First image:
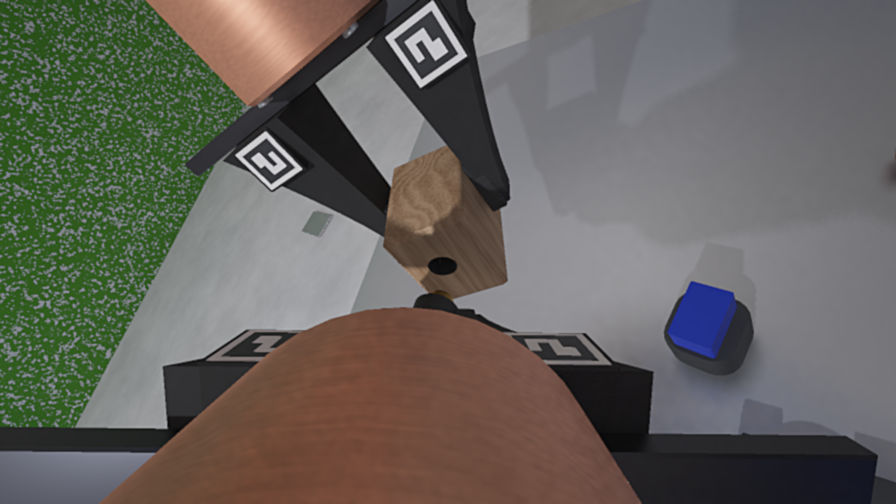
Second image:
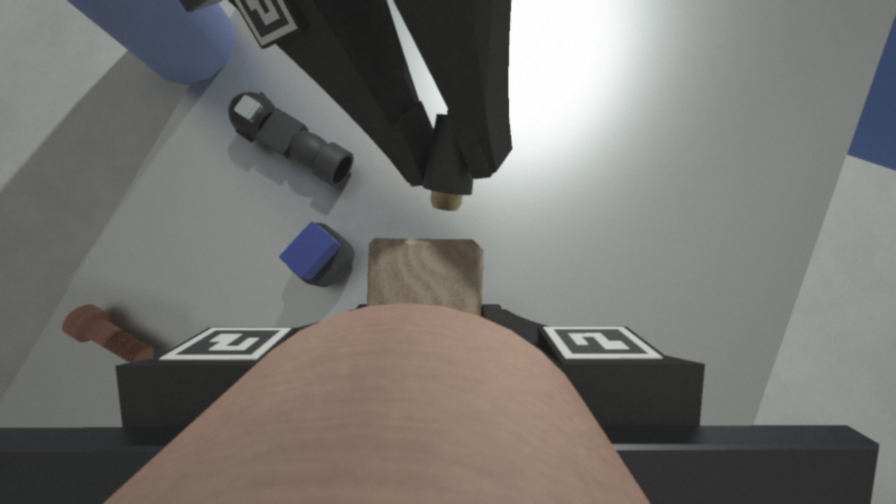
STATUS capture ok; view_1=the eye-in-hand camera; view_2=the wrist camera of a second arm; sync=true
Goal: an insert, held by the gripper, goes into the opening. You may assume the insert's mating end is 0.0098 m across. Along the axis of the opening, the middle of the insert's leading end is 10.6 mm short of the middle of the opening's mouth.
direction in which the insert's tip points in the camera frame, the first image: [0.27, -0.62, 0.74]
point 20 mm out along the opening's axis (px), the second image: (438, 176)
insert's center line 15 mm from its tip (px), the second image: (451, 159)
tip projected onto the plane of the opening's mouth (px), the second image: (444, 242)
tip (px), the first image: (441, 298)
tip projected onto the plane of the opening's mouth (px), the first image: (442, 273)
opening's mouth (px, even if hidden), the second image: (436, 242)
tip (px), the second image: (444, 208)
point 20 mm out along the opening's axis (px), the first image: (441, 317)

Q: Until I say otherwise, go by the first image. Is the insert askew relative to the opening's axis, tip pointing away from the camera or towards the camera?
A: away

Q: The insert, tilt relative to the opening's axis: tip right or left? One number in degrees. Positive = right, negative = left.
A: 15

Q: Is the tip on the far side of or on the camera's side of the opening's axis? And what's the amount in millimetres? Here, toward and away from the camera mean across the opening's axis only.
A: 3.7 mm to the far side

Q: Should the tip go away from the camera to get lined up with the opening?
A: no
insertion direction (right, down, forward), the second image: [-0.02, 1.00, -0.03]
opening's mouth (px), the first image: (442, 266)
